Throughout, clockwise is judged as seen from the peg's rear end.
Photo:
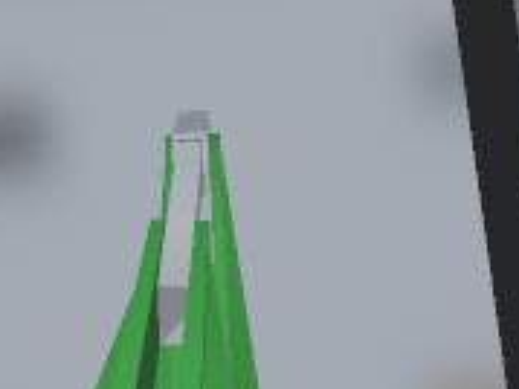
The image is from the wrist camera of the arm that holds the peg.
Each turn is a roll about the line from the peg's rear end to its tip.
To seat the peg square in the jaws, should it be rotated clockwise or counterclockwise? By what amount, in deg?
0 degrees
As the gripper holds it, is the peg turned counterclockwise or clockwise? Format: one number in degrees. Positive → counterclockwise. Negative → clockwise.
0
